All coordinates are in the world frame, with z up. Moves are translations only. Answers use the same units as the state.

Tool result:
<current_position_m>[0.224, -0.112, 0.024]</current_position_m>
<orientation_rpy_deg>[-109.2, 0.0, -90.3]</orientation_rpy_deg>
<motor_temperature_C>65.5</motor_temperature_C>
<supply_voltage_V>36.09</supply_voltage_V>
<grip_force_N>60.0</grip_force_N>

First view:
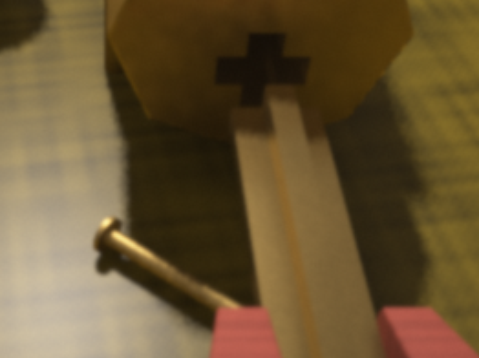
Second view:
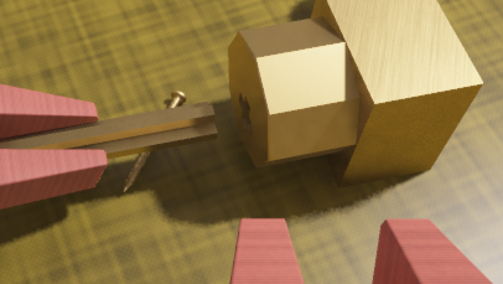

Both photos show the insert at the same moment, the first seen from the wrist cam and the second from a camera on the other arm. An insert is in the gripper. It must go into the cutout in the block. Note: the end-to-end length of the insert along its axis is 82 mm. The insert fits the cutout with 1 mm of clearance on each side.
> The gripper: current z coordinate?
0.024 m
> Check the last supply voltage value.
36.09 V
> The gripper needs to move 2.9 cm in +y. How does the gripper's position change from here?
[0.000, 0.029, 0.000]
